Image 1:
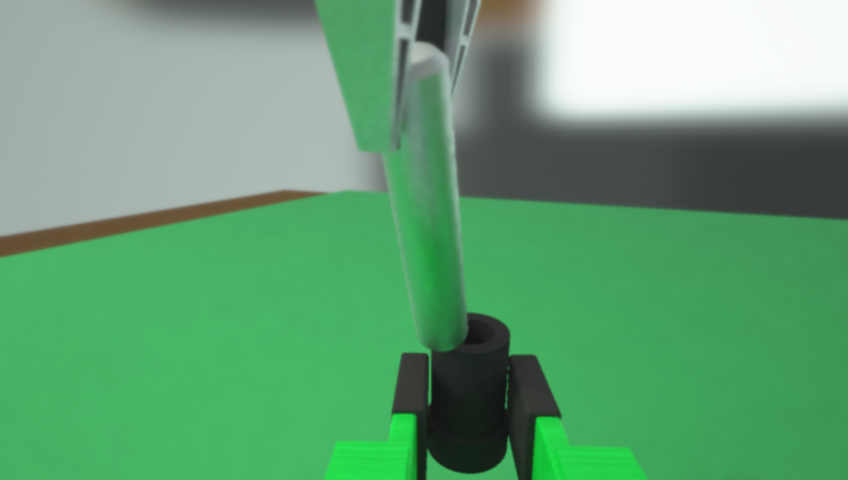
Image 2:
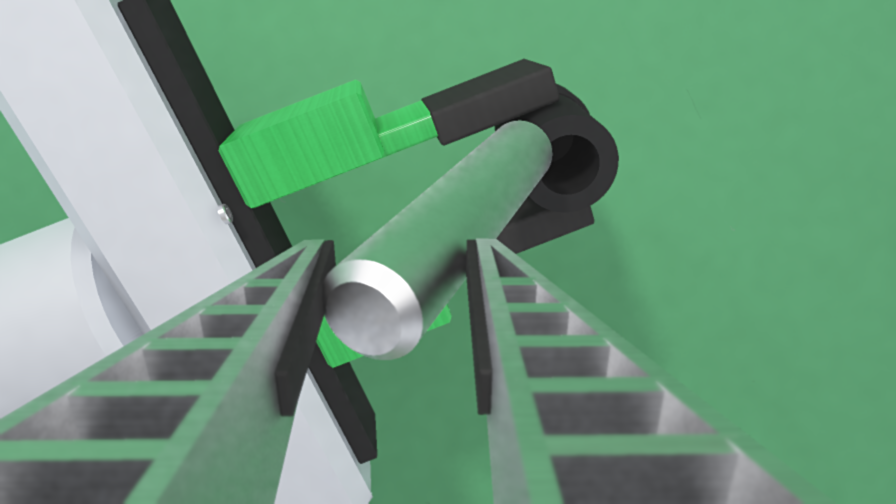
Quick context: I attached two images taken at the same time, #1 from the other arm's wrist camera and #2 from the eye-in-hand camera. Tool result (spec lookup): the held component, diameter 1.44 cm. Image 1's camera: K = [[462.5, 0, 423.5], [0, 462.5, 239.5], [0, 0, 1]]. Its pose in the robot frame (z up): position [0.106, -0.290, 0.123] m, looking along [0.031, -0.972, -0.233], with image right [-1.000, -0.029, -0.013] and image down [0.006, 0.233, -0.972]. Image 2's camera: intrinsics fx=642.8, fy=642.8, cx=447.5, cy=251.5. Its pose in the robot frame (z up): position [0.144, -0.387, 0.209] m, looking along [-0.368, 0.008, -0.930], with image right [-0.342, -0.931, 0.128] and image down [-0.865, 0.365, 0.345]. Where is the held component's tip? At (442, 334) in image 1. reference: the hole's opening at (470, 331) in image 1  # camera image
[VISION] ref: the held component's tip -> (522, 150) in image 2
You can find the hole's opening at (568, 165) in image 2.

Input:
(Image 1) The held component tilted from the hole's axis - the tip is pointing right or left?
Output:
Right

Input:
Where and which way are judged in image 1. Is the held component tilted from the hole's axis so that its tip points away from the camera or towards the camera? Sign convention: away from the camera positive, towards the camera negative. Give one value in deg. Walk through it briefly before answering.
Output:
If it were straight, the held component would be seen about 59° from end-on
It's seen about 37° from end-on
Its tail end leans 59 - 37 = 22° towards the camera, so its tip points away from the camera
Answer: +22

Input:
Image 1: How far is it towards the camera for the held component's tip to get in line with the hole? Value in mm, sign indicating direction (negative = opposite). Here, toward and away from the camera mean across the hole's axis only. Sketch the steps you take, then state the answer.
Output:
Image 1: tip at (442, 334), hole at (470, 331)
Image 2: tip at (522, 150), hole at (568, 165)
Let g be the gap along the axis, d the offset away from image 1's camera, and s the offset to the right in image 1
s ≈ -8.2 mm
In image 1 it looks -1.2 mm out along the axis: 0.86 g + 0.51 d + 0.02 s = -1.2
In image 2 it looks -6.0 mm across the axis (right is positive): 0.92 d - 0.39 s = -6.0
Solving: g = 4.7 mm, d = -10.0 mm
Answer: -10.0
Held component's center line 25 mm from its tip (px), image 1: (434, 271)
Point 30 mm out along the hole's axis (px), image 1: (474, 237)
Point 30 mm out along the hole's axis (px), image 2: (601, 206)
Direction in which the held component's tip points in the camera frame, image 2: [0.35, -0.40, 0.84]
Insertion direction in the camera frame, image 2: [-0.04, -0.39, 0.92]
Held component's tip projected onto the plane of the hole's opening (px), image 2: (519, 145)
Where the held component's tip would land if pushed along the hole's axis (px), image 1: (442, 348)

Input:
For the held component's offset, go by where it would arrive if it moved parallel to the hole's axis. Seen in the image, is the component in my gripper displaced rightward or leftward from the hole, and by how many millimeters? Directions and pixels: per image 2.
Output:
Leftward, 11.9 mm

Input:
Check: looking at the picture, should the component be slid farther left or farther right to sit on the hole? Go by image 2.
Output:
Farther right

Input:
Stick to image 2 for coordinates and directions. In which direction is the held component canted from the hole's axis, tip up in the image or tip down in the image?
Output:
Up

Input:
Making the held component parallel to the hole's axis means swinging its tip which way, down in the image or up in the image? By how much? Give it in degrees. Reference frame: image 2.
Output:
2° down
